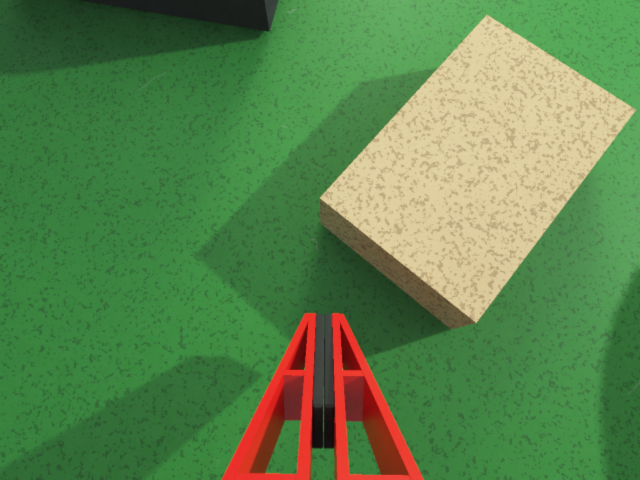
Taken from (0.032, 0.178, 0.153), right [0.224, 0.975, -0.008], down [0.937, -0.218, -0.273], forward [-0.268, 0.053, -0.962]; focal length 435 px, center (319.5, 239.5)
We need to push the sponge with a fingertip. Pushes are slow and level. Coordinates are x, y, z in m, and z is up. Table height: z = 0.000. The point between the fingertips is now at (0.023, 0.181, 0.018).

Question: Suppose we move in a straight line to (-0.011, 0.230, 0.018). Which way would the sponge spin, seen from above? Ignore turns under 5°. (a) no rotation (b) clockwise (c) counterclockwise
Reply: a

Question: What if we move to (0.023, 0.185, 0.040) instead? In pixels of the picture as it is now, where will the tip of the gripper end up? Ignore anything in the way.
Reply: (340, 321)

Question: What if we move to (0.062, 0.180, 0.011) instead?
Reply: (353, 464)
